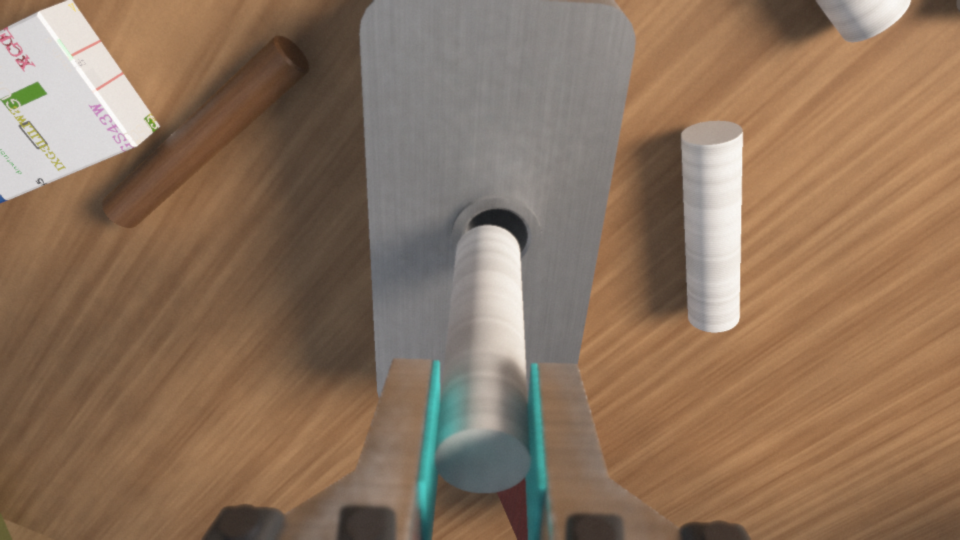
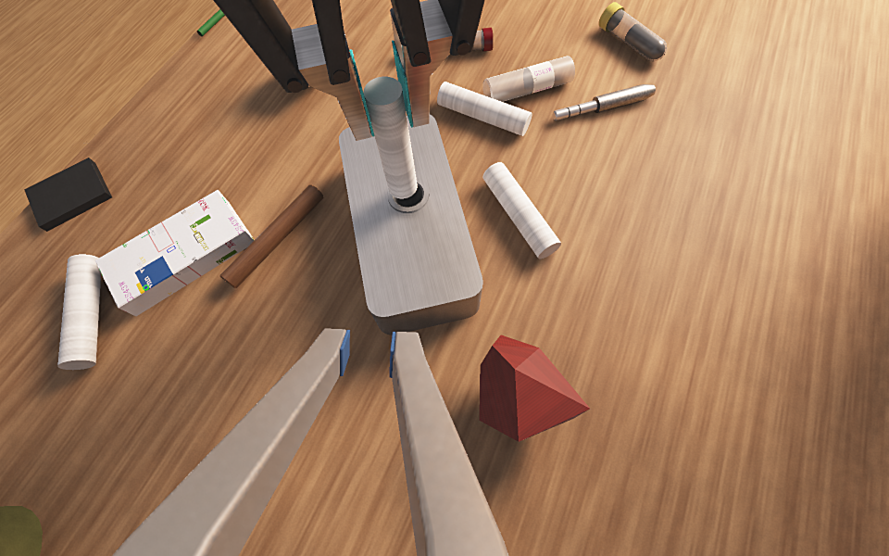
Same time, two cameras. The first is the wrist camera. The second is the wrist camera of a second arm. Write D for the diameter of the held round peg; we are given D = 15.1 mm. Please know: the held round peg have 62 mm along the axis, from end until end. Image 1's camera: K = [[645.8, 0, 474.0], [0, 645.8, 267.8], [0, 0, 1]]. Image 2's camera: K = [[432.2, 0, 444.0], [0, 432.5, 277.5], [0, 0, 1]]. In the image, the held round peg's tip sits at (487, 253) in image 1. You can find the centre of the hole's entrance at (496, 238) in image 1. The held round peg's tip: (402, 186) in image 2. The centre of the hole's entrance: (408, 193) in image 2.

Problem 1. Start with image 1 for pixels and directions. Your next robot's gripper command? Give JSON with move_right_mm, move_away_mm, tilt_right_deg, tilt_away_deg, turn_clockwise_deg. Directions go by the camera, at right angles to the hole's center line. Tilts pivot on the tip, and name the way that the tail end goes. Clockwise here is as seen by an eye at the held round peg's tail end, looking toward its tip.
{"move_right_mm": 2.0, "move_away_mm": 0.2, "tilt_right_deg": 0, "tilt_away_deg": 0, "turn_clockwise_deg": 0}
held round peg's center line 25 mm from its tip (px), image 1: (486, 317)
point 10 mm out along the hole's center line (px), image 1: (496, 260)
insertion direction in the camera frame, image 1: [0.02, -0.55, 0.83]
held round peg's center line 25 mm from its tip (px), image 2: (396, 154)
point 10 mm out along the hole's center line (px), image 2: (406, 182)
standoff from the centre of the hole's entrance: 7.2 mm
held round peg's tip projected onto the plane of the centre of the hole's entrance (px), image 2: (404, 194)
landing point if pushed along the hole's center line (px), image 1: (488, 237)
